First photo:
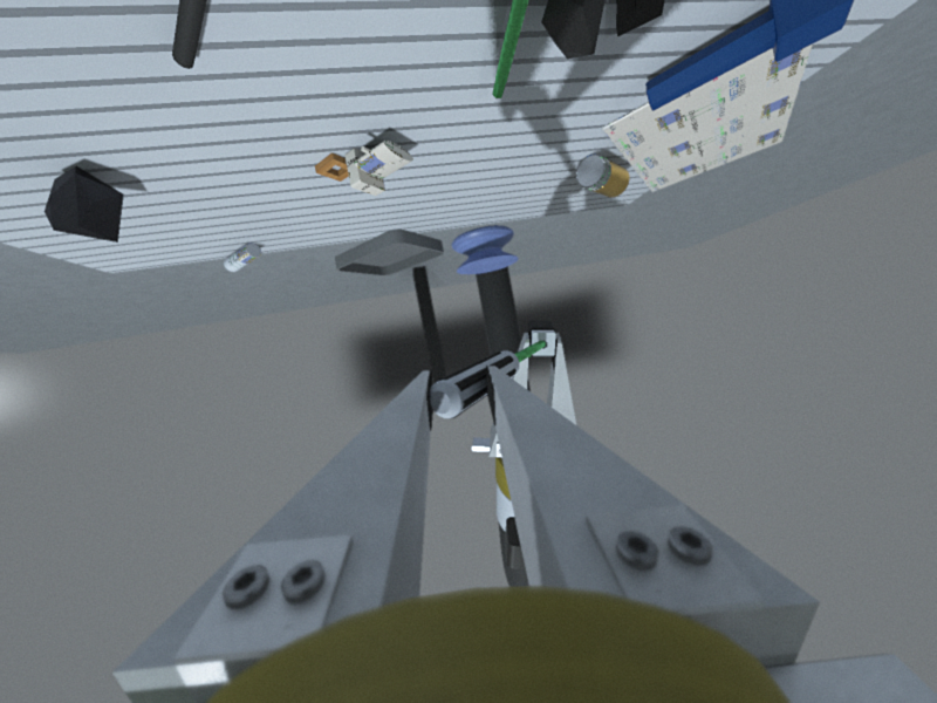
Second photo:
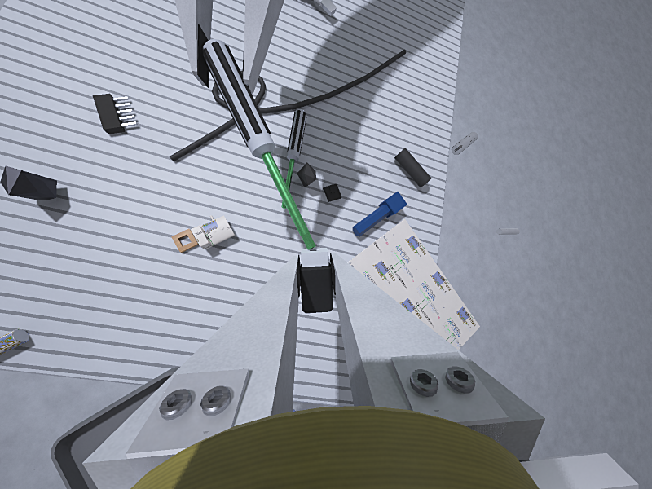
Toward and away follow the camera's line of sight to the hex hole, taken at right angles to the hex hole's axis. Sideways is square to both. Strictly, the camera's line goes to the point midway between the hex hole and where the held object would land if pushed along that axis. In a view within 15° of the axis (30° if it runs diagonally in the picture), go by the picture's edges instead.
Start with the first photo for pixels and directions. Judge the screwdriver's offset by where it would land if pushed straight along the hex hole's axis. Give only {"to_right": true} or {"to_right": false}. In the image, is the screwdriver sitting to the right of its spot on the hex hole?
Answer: {"to_right": false}
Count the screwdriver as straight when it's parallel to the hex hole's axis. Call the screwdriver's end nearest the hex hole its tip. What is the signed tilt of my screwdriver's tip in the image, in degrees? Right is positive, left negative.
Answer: 19°
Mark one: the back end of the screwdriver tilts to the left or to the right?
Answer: left
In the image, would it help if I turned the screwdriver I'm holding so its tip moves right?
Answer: No
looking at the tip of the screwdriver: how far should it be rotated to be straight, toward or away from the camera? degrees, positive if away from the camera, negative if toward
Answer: -14°
